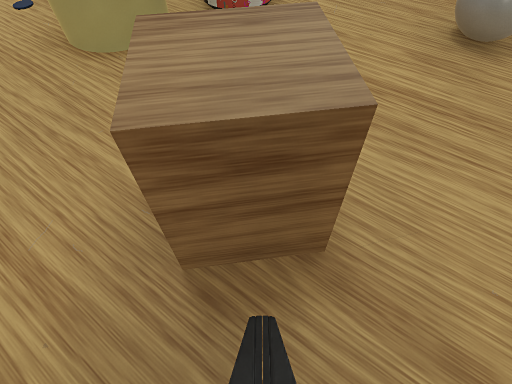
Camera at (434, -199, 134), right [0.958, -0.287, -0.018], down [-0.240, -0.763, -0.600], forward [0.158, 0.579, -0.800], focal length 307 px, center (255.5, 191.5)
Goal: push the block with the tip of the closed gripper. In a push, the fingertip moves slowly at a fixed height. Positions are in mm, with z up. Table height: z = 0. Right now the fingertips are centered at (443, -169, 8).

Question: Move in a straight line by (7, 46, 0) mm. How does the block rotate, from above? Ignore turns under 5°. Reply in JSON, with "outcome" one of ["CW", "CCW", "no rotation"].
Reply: {"outcome": "no rotation"}
